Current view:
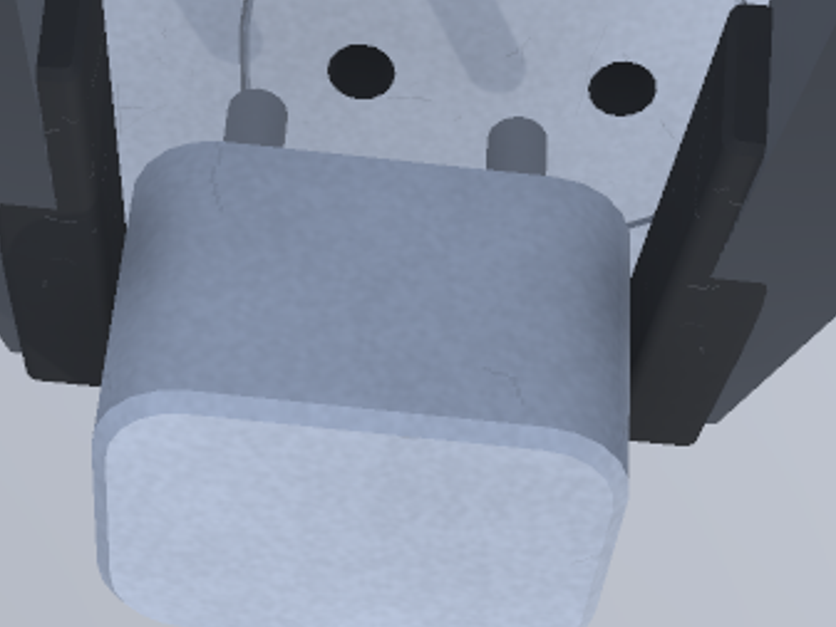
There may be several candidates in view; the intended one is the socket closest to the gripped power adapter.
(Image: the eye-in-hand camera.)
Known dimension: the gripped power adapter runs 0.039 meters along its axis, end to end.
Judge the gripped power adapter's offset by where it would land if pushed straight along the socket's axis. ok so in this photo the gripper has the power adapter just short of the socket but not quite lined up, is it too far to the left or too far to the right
too far to the left
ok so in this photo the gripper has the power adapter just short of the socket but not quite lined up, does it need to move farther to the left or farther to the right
farther to the right
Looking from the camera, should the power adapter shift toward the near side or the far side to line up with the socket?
Near side
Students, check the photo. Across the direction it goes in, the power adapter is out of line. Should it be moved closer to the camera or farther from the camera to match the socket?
Closer
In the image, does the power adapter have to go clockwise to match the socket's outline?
No.
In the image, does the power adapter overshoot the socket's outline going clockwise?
Yes.
